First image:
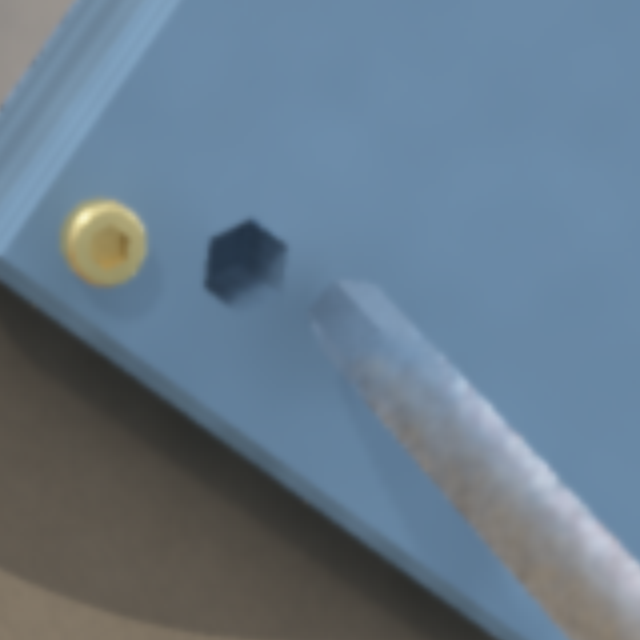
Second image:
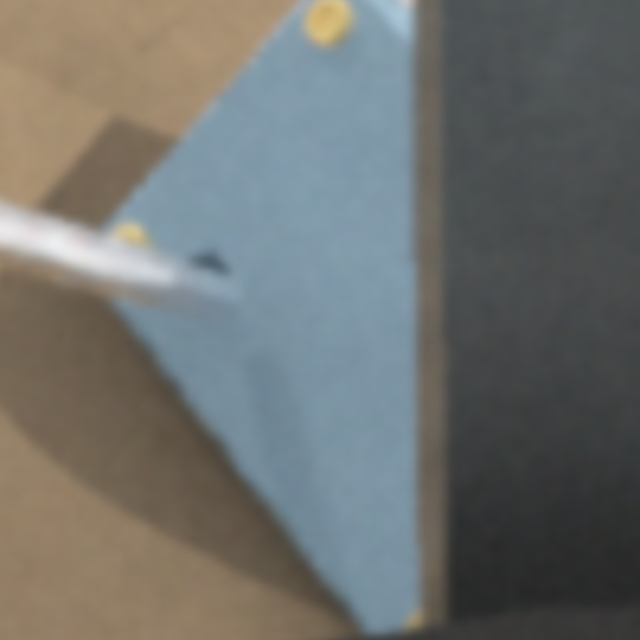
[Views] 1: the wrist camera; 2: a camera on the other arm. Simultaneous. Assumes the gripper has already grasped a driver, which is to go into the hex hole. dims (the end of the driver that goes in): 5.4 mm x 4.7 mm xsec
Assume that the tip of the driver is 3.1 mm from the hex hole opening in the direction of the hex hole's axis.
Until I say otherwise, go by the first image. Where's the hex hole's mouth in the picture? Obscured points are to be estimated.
[245, 266]
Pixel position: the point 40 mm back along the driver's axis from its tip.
[571, 565]
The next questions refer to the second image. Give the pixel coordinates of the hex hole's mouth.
[204, 279]
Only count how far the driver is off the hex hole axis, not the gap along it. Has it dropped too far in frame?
Yes
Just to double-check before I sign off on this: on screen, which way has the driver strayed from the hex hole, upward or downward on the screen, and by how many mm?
Downward, 1 mm
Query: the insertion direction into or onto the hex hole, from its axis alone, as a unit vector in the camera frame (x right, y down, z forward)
[0.47, 0.23, 0.85]
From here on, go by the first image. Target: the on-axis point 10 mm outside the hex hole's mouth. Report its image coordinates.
[318, 318]
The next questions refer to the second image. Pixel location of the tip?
[226, 301]
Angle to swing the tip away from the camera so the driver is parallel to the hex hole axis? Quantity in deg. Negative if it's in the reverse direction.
10
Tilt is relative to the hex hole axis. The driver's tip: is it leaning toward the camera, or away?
toward
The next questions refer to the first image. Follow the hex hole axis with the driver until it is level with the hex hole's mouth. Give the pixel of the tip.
[324, 300]
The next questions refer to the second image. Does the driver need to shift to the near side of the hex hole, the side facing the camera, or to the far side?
far
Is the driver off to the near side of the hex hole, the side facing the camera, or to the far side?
near
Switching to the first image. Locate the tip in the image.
[347, 316]
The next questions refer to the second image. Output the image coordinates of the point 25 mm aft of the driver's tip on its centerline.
[33, 244]
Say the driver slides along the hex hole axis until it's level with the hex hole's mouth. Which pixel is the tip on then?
[244, 307]
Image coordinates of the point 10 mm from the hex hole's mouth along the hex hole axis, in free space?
[144, 258]
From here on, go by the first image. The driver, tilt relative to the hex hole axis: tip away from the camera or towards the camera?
Away
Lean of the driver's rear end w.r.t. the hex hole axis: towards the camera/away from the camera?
Towards
